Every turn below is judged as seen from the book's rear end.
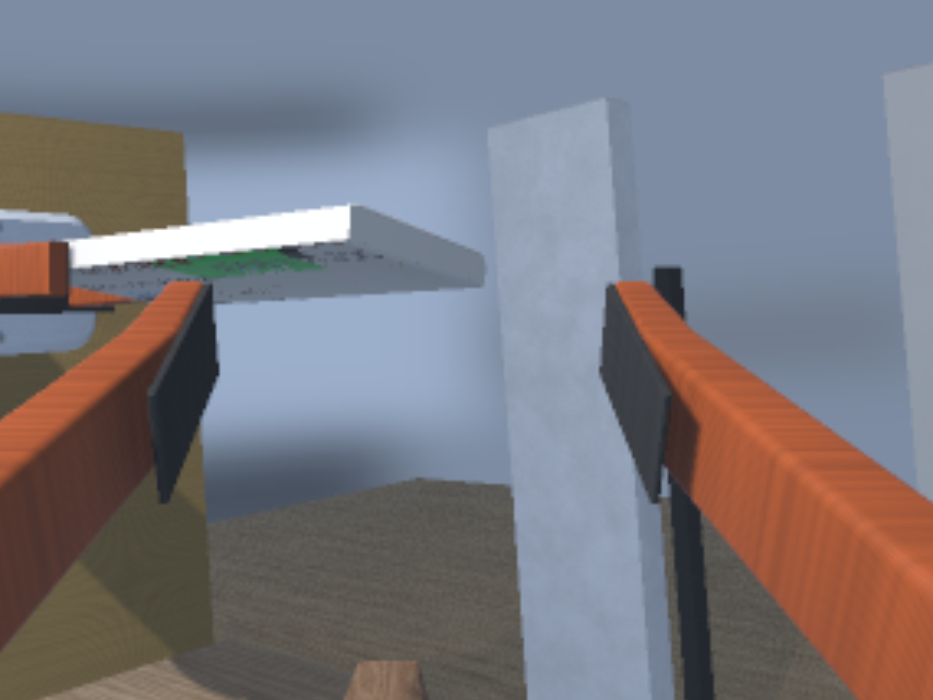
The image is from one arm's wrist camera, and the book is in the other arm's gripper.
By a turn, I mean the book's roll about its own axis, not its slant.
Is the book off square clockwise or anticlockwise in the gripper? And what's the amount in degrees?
Anticlockwise, 9°
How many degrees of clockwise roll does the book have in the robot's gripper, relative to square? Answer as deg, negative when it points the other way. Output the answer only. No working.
-9
